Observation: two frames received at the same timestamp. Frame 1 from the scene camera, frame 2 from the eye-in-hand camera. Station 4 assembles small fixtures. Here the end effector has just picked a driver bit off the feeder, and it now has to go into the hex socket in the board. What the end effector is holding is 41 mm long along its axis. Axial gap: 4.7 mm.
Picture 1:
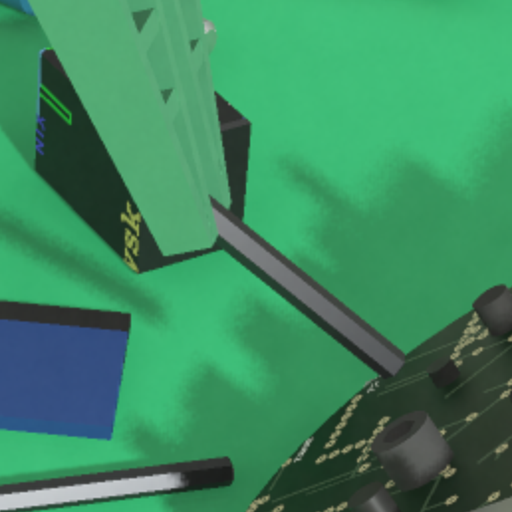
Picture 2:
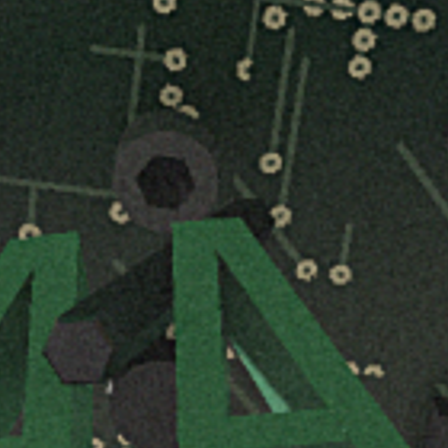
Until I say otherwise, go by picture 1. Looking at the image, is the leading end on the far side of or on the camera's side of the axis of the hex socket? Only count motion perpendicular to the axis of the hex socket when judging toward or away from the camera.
Far side
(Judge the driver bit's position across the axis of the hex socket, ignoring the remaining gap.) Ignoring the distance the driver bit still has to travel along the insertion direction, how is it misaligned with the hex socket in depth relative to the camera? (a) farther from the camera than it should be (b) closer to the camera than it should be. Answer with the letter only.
a
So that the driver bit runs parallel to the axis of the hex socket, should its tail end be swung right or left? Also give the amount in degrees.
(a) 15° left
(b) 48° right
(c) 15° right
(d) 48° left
c
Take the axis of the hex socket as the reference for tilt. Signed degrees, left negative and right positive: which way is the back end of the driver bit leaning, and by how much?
-15°
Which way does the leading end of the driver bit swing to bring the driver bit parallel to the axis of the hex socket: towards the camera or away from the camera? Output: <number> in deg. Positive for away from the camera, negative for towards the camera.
-7
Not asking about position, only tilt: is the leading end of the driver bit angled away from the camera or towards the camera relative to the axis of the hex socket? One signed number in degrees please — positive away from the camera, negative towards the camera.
7
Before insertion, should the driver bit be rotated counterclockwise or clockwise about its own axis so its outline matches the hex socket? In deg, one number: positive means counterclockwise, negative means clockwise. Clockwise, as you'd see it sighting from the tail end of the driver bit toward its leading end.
-13
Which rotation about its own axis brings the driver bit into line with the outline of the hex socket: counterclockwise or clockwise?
Clockwise
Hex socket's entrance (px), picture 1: (398, 431)
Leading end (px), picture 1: (395, 367)
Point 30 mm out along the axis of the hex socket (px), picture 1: (246, 209)
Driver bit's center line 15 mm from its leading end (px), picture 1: (296, 286)
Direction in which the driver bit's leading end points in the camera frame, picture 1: [0.74, 0.58, 0.35]
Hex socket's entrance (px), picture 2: (166, 182)
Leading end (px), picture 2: (250, 222)
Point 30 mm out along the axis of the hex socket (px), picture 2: (156, 358)
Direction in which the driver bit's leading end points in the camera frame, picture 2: [0.19, -0.30, 0.94]
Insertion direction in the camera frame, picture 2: [-0.03, -0.48, 0.88]
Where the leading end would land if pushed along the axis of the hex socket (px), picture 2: (249, 199)
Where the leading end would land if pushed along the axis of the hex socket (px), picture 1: (418, 400)
